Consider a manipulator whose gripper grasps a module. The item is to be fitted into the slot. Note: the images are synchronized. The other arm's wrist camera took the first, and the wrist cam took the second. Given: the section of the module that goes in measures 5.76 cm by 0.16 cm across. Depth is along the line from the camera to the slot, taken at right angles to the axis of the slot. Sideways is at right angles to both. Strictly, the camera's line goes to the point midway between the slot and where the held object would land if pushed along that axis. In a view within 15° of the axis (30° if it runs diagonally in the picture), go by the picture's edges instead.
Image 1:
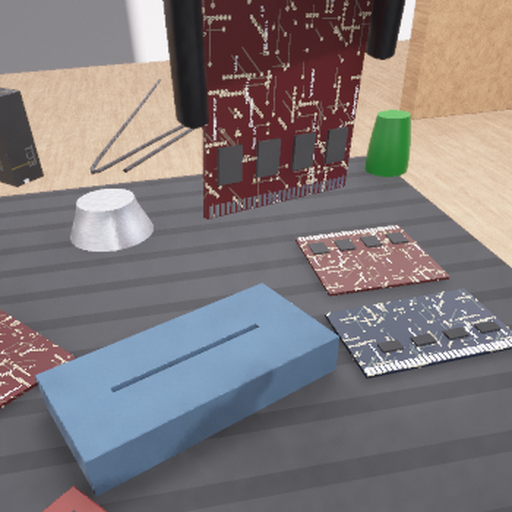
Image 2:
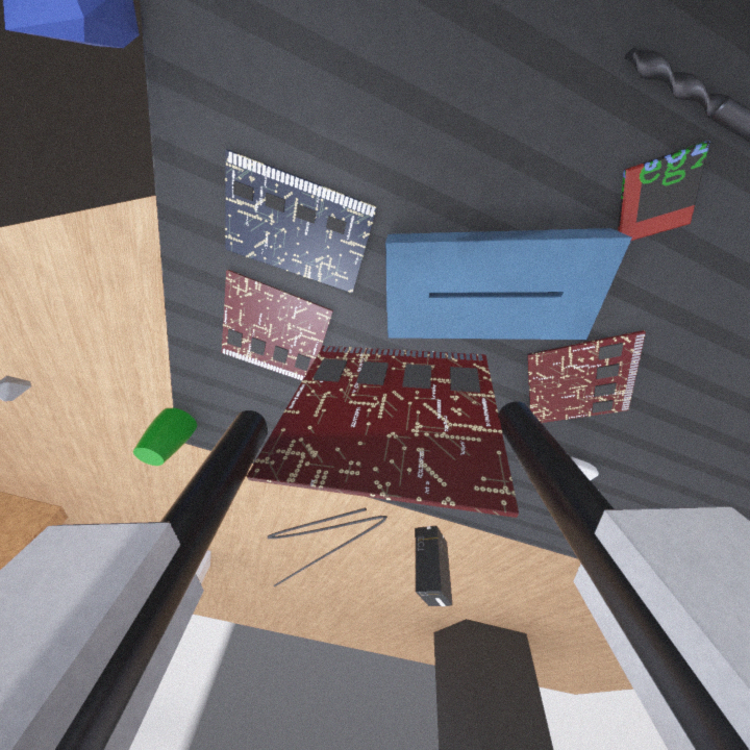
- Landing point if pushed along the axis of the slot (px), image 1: (278, 311)
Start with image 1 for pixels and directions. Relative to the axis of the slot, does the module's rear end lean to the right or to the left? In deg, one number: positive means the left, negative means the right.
-4
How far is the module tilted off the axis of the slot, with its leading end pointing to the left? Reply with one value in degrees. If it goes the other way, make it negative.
+4
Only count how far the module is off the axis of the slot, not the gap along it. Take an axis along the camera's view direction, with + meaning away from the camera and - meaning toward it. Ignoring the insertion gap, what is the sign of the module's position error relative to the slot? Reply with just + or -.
+
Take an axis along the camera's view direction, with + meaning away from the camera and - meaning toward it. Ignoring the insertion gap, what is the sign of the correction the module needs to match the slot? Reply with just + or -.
-
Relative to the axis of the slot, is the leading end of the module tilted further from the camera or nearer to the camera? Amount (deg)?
Nearer, 2 deg
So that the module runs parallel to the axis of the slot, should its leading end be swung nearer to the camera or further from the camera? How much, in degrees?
Further, 2 deg
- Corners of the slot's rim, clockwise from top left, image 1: (110, 387), (255, 323), (258, 326), (113, 392)
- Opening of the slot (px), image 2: (494, 295)
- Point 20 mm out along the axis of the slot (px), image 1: (183, 307)
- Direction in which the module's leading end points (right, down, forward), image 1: [-0.02, 0.80, 0.60]
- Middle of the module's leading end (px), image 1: (279, 201)
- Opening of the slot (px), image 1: (189, 355)
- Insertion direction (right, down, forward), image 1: [0.05, 0.78, 0.63]
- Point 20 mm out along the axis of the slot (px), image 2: (505, 315)
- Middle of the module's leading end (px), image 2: (400, 351)
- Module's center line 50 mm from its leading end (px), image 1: (293, 22)
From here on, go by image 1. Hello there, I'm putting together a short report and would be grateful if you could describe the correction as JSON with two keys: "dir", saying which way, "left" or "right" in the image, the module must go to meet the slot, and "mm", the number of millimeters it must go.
{"dir": "left", "mm": 33.3}
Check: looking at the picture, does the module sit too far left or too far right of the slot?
Too far right
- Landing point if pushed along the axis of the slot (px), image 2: (403, 300)
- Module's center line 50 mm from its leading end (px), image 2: (377, 471)
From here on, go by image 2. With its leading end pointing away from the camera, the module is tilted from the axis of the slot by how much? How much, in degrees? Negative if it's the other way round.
+2
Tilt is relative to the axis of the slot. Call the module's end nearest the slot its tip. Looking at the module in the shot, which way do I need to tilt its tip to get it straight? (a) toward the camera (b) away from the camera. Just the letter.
a
